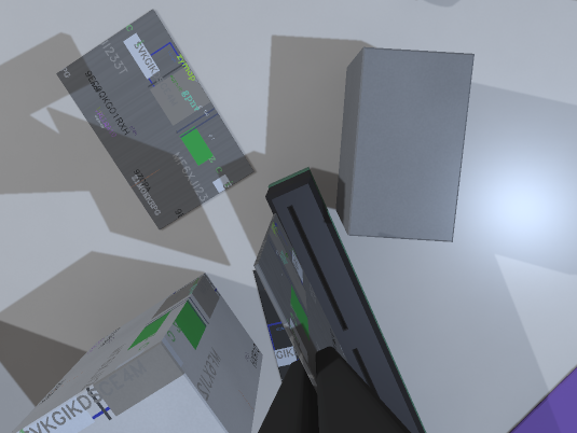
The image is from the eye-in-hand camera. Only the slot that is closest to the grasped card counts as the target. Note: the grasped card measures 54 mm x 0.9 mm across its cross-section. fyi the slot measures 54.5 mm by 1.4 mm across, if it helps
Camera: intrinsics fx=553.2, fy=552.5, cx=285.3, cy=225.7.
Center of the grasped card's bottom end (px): (310, 287)
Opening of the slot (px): (318, 269)
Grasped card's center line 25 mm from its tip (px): (313, 308)
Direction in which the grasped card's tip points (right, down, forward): [0.02, -0.12, 0.99]
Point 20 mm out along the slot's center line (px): (320, 283)
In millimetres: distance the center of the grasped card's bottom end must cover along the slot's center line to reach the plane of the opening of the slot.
Can't tell exactly when looking along the axis: probably 22 to 45 mm. A side view would settle it.
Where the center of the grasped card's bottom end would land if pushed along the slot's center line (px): (308, 260)
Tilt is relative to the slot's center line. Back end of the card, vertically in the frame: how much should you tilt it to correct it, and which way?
3°, down
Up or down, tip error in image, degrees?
Down 3°
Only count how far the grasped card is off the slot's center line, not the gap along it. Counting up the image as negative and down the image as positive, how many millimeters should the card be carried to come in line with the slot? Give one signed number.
+3.5 mm
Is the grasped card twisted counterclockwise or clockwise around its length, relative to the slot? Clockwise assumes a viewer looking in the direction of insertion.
Counterclockwise
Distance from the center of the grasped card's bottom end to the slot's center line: 5.3 mm
